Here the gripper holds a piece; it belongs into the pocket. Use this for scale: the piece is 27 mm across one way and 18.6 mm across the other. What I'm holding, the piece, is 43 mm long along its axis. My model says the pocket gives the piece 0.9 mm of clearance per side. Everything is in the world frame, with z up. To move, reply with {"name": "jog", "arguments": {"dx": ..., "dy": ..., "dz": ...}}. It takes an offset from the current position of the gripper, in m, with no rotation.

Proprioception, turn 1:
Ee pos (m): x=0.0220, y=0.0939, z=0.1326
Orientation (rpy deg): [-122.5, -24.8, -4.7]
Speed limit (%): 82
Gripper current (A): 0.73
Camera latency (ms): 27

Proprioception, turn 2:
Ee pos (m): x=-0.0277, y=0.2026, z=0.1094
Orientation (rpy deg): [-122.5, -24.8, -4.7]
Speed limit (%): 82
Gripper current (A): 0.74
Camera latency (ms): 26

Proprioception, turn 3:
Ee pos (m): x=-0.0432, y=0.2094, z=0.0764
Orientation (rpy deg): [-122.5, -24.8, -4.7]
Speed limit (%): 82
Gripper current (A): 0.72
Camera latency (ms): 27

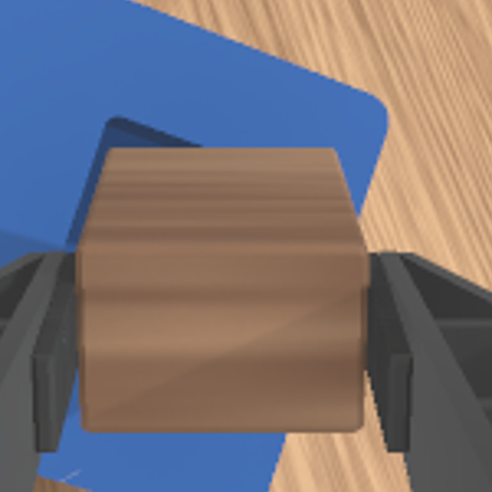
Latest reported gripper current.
0.72 A
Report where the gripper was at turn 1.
x=0.0220, y=0.0939, z=0.1326
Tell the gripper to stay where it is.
{"name": "jog", "arguments": {"dx": 0.0000, "dy": 0.0000, "dz": 0.0000}}
